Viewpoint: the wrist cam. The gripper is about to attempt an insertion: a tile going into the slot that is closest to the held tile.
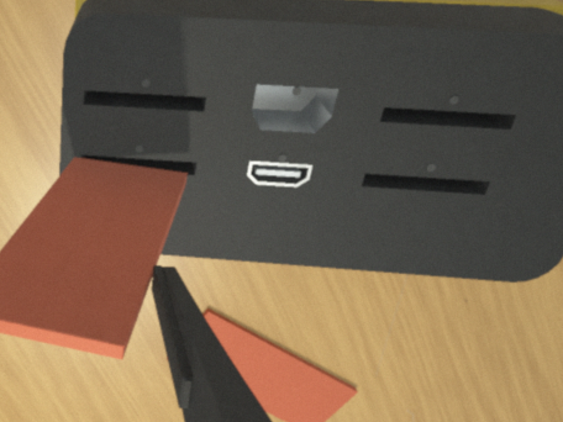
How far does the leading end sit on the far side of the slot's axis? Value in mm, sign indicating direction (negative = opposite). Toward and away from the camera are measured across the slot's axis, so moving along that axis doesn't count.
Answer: -1

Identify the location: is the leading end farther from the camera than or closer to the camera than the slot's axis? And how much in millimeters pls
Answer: Closer, 1 mm

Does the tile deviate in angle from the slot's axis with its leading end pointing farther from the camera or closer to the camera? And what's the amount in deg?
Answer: Farther, 0.9 degrees

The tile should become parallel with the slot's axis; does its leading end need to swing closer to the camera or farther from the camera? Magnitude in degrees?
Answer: Closer, 0.9 degrees

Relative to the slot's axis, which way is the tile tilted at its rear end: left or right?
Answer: Left
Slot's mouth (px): [137, 165]
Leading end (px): [129, 170]
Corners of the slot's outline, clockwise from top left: [80, 154], [196, 162], [195, 175], [80, 167]
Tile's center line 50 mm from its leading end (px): [76, 262]
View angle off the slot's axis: 22.2 degrees
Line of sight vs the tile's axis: 24.5 degrees
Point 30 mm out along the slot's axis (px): [137, 215]
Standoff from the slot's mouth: 5 mm
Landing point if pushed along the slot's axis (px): [129, 162]
